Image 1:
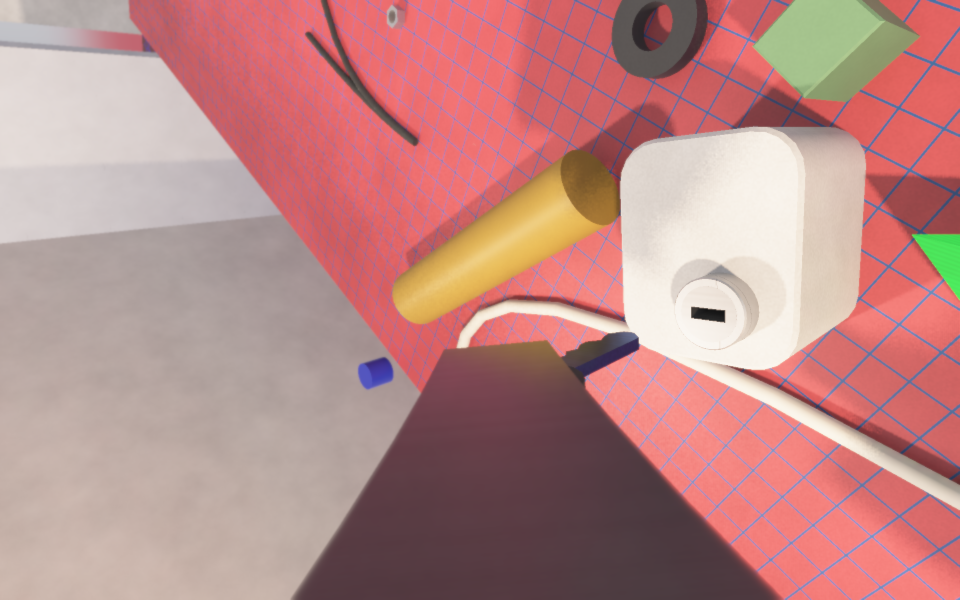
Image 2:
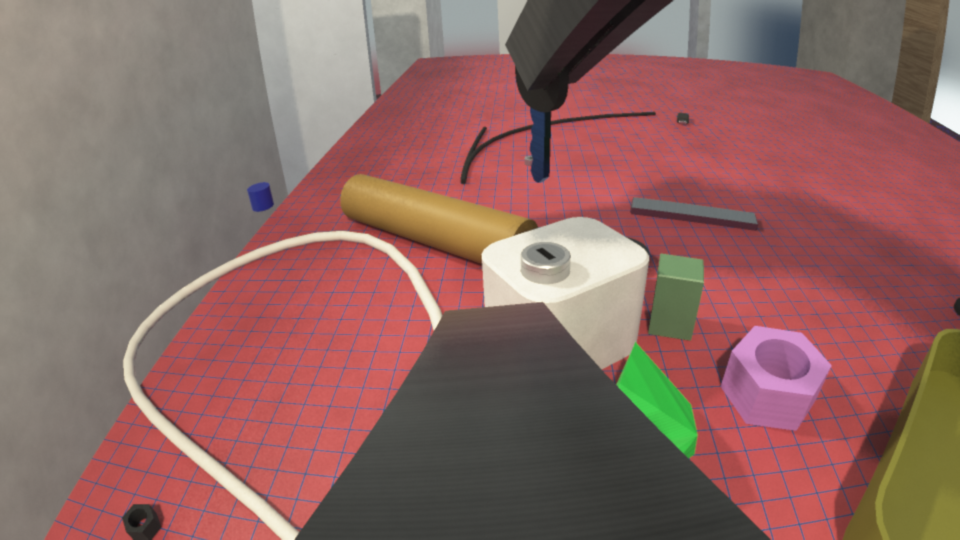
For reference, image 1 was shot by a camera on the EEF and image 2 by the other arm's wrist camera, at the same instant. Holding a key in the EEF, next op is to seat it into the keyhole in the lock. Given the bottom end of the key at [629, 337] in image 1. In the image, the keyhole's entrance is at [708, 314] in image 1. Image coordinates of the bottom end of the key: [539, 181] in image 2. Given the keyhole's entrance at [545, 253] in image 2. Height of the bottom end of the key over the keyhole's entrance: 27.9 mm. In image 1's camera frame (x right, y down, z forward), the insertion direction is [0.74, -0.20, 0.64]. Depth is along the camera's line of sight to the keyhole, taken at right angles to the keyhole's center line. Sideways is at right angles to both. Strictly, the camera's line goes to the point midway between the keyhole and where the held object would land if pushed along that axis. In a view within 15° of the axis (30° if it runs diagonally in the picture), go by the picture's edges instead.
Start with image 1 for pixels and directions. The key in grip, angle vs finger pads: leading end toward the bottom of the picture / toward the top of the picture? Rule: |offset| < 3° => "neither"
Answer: neither
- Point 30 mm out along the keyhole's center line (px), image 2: [546, 179]
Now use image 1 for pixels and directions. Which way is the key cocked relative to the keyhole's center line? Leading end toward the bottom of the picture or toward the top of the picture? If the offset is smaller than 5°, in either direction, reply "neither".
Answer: neither
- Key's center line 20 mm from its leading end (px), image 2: [540, 128]
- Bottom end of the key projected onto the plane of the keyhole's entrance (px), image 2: [539, 248]
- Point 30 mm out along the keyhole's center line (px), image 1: [641, 343]
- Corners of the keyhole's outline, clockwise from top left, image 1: [691, 306], [725, 310], [725, 322], [691, 318]
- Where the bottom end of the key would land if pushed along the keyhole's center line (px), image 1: [690, 311]
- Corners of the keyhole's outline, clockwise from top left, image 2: [535, 249], [542, 247], [556, 257], [549, 260]
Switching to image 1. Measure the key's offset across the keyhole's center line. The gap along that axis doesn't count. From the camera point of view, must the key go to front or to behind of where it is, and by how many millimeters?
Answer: To front, 4.0 mm
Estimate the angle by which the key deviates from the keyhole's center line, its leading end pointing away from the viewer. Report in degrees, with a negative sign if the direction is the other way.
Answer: 2
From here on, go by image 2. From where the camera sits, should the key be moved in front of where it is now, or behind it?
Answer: in front
